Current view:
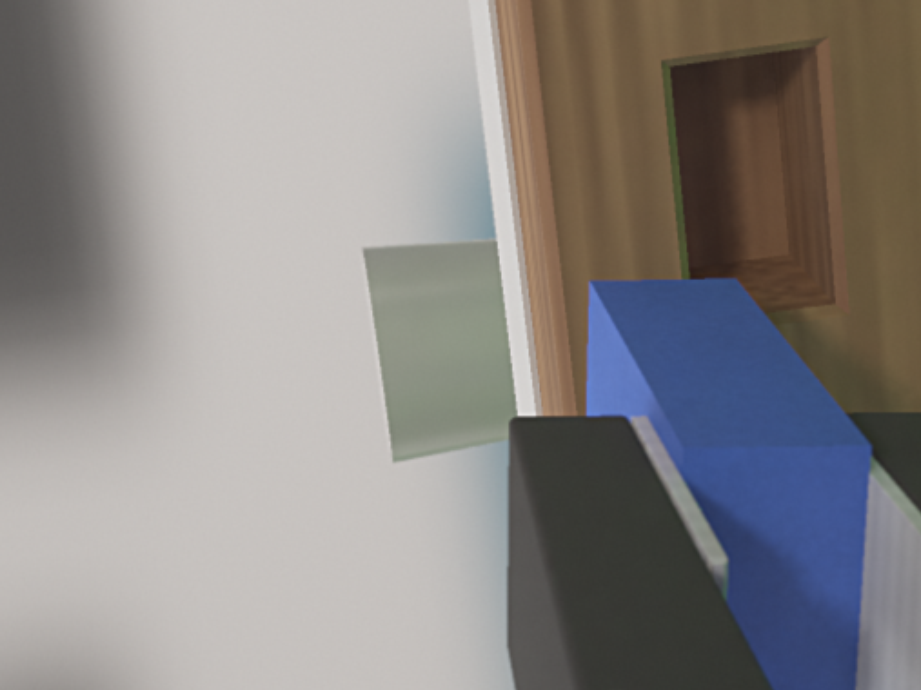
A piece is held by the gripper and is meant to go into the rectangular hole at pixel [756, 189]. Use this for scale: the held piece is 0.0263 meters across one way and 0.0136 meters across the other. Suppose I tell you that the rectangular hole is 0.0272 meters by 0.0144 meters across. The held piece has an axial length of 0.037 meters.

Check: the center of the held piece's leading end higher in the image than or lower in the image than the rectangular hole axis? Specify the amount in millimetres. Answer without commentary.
18.3 mm lower
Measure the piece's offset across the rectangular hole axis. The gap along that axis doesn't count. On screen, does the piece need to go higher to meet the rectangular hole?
Yes
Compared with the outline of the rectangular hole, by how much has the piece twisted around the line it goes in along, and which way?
Clockwise, 7°.
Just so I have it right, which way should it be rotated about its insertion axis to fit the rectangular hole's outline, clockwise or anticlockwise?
Anticlockwise
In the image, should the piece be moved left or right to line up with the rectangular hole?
Right
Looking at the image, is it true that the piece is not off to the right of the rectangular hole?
Yes
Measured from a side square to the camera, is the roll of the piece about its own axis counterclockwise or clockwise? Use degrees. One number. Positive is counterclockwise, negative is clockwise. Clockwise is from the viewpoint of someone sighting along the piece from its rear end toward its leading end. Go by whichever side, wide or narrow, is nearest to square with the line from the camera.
-28
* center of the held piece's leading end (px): (658, 410)
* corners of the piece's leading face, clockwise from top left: (589, 280), (735, 278), (724, 536), (583, 538)
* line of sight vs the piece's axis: 27°
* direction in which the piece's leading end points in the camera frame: [0.02, -0.22, 0.98]
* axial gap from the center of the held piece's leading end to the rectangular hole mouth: 12.7 mm
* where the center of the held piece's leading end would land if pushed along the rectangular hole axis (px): (630, 360)
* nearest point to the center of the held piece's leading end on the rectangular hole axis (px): (795, 228)
